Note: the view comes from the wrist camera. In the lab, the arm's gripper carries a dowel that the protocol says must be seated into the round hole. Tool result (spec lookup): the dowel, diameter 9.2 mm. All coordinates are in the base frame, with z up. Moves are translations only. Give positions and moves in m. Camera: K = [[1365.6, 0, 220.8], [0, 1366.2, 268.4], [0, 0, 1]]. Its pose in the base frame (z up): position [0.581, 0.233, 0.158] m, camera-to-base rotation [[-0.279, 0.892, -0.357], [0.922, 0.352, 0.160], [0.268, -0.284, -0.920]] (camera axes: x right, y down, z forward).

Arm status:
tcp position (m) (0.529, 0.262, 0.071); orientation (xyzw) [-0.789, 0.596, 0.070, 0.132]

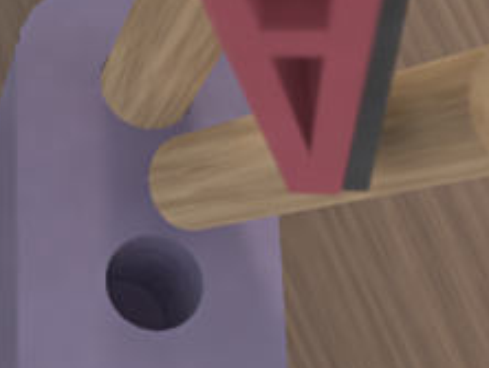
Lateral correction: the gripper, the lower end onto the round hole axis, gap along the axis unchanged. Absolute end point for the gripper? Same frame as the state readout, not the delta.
(0.539, 0.262, 0.071)
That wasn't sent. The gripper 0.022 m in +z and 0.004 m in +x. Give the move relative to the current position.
(0.004, 0.000, 0.022)
